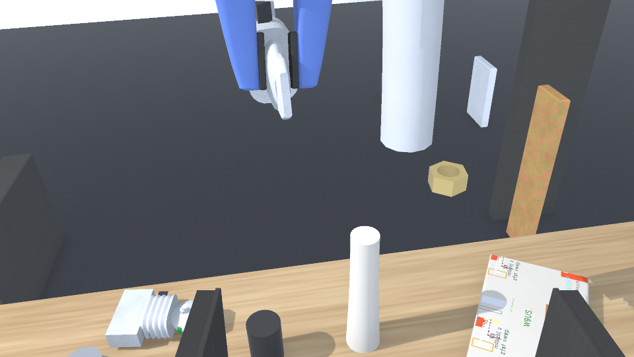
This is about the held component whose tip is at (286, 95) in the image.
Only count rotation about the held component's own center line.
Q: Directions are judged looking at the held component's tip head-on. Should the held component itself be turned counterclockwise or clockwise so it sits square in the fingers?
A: clockwise
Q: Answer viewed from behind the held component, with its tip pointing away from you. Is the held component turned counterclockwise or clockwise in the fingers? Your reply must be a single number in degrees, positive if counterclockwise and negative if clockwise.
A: -7
